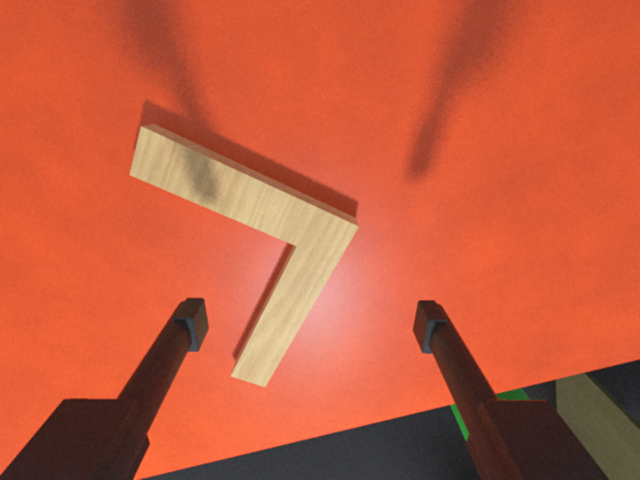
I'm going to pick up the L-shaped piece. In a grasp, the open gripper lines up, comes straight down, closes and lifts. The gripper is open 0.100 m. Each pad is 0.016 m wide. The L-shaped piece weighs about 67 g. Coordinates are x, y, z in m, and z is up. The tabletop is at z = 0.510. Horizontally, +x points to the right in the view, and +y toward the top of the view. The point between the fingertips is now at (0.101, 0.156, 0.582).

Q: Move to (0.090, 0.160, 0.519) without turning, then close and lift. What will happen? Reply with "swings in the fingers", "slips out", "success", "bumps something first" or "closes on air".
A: success

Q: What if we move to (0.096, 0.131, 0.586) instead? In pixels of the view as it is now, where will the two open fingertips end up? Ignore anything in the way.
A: (200, 361) and (399, 362)

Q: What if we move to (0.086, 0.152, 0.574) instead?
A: (183, 311) and (380, 313)

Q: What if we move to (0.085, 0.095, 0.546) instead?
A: (212, 353) and (362, 354)

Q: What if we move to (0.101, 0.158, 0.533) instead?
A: (231, 261) and (392, 263)
